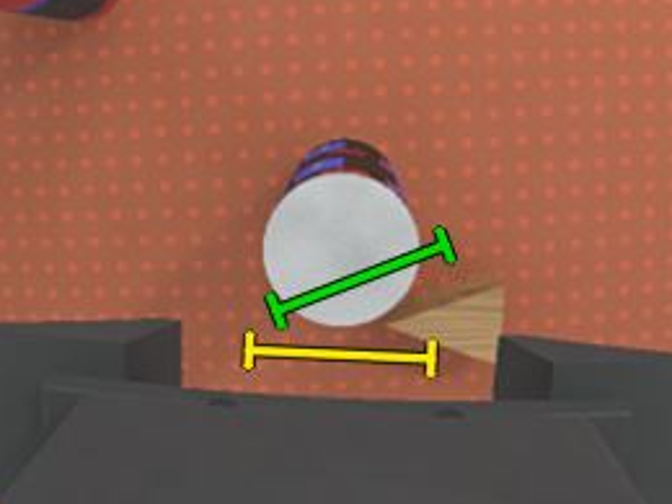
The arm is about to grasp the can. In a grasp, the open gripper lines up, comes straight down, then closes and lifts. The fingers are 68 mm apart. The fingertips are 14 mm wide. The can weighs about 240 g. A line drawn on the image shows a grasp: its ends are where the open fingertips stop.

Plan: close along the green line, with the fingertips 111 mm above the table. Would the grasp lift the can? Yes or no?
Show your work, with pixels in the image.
Open fingertips: (276, 311) and (445, 245)
Way in: clear.
The fingers overlap it by 23 mm from their tips.
Width at the pads: 51 mm
Once gripped, the pads press on it about 10° from head-on.
Weight: about 240 g
Center of mass: (343, 214), 18 mm horizontally from the middle of where it's gripped
The pads can hold that.
Answer: Yes
